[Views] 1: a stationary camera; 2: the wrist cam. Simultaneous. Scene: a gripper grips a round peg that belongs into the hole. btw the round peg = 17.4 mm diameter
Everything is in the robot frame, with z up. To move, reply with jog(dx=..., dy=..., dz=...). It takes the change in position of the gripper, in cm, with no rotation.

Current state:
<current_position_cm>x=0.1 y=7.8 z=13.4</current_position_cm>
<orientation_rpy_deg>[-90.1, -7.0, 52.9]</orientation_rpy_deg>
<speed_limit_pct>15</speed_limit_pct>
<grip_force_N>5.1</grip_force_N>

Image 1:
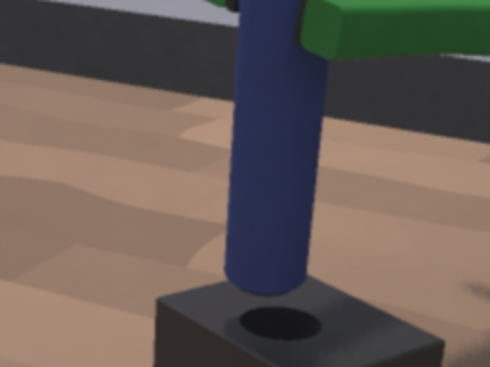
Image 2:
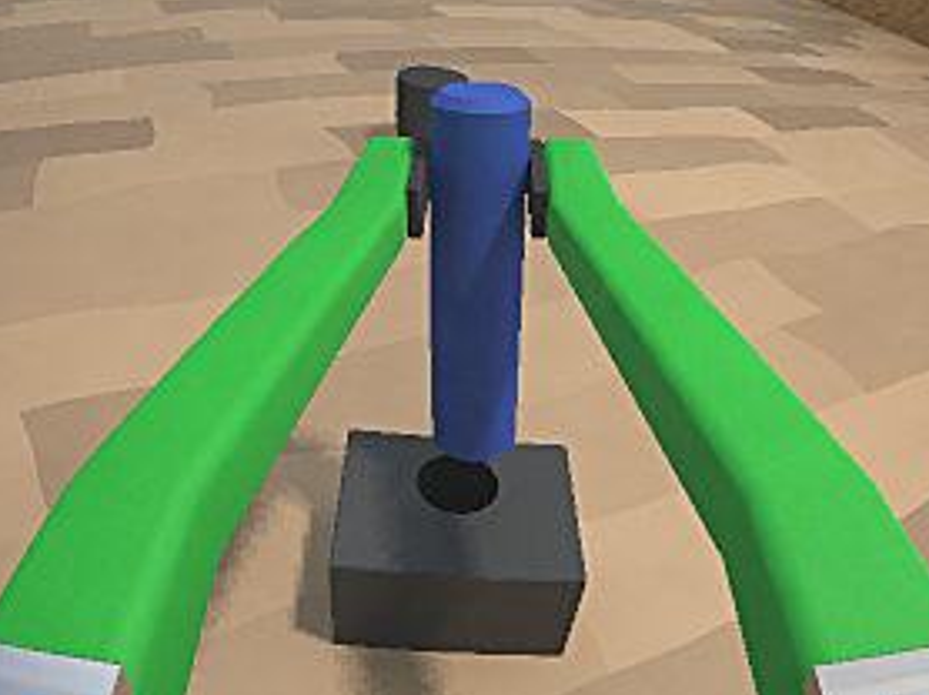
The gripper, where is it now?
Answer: x=0.1 y=7.8 z=13.4
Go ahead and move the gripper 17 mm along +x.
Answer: jog(dx=1.7, dy=0.0, dz=0.0)
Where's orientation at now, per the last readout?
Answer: [-90.1, -7.0, 52.9]
